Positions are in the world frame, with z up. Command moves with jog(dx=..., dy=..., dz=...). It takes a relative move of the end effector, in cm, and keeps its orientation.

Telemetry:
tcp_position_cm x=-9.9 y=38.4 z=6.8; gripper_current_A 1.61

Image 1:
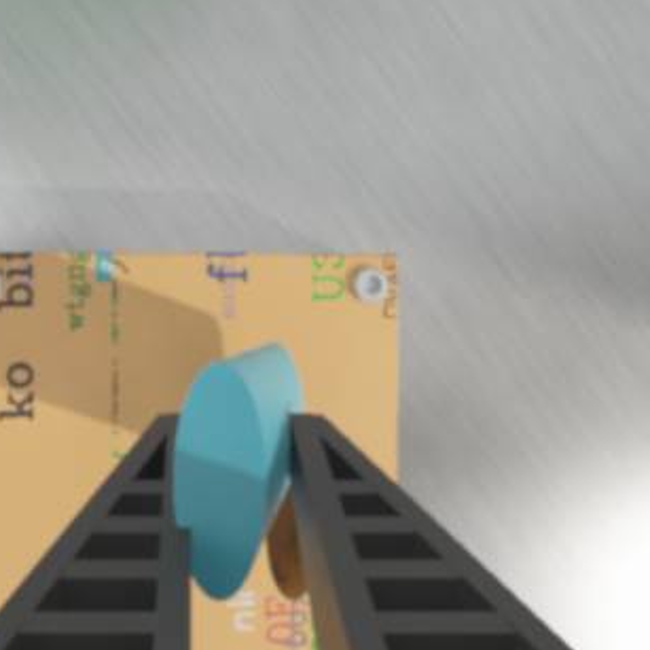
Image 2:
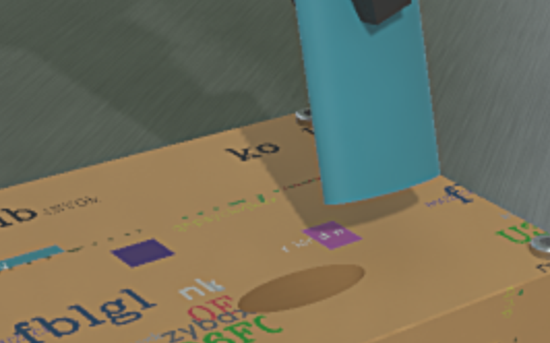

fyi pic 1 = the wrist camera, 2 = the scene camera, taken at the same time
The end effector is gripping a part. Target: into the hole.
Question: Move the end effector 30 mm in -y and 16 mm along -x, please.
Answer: jog(dx=-1.6, dy=-3.0, dz=0.0)
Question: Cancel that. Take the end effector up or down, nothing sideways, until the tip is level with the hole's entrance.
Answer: jog(dx=0.0, dy=0.0, dz=-1.0)
